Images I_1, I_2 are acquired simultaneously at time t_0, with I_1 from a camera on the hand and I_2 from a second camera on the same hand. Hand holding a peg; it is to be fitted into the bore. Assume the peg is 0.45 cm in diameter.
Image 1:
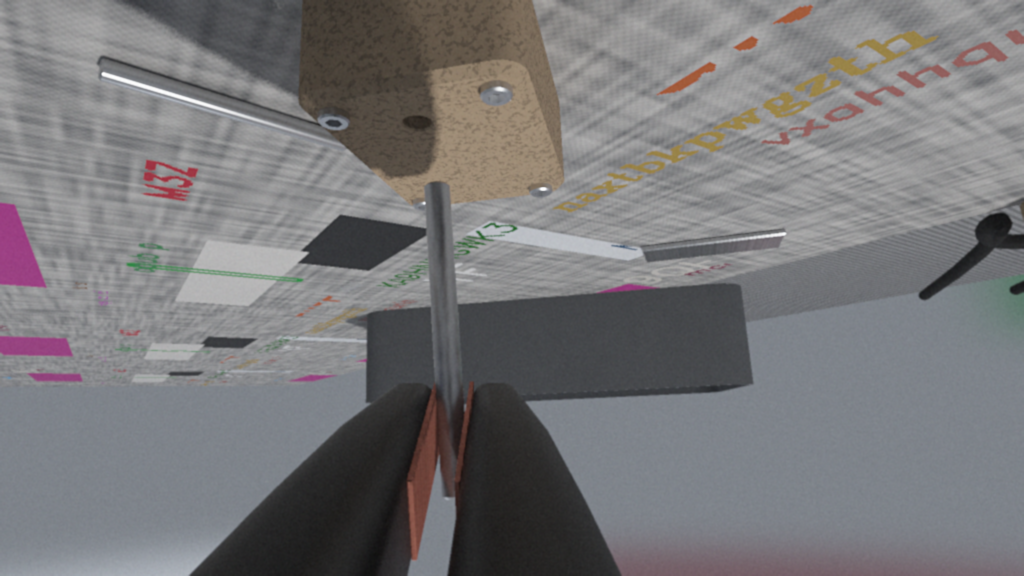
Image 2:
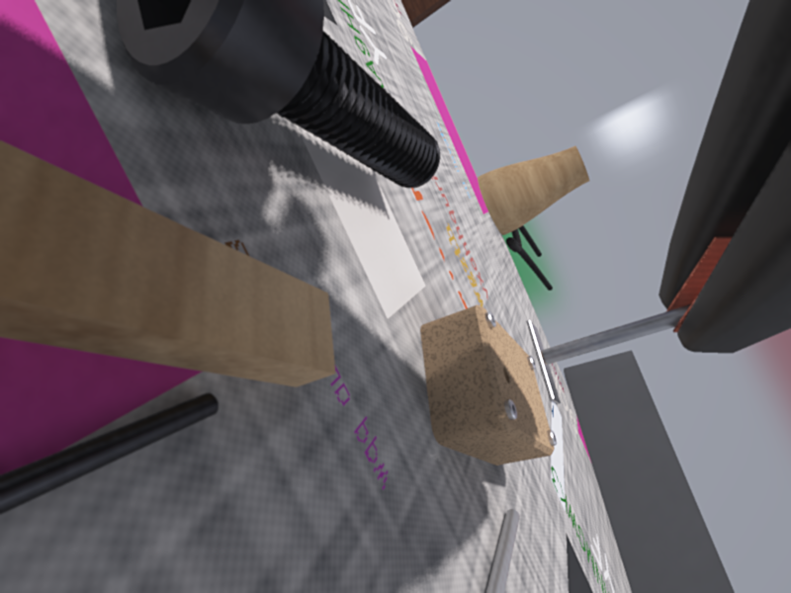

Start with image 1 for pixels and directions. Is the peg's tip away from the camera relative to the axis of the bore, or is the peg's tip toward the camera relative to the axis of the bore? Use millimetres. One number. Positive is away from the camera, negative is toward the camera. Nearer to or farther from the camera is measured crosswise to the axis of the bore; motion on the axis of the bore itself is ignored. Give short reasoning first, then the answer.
Image 1: tip at [436, 184], bore at [417, 123]
Image 2: tip at [542, 357], bore at [506, 375]
Let g be the gap along the axis, d the offset away from image 1's camera, and s the offset to the right in image 1
s ≈ 3.2 mm
In image 1 it looks 10.2 mm out along the axis: 0.88 g + 0.47 d - 0.01 s = 10.2
In image 2 it looks -2.0 mm across the axis (down is positive): 0.66 d - 0.75 s = -2.0
Solving: g = 11.3 mm, d = 0.6 mm
=> 0.6
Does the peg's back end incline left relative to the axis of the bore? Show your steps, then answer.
Tip at [436, 184]
30 mm back along its center line: [447, 356]
If it were straight, that would be at [439, 356]
The difference has a component of 8.3 px right
At about 6.13 px/mm, that's 8.3 / 6.13 = 1.4 mm
Its back end leans asin(1.4 / 30) = 3° that way, so its tip points left
=> no
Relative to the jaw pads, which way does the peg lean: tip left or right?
left
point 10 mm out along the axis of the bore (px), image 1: [418, 176]
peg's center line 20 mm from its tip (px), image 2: [613, 336]
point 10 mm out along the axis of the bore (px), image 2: [539, 366]
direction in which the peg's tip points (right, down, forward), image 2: [-0.86, 0.35, 0.37]
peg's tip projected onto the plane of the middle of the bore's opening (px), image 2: [506, 368]
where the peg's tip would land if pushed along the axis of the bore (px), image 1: [436, 125]
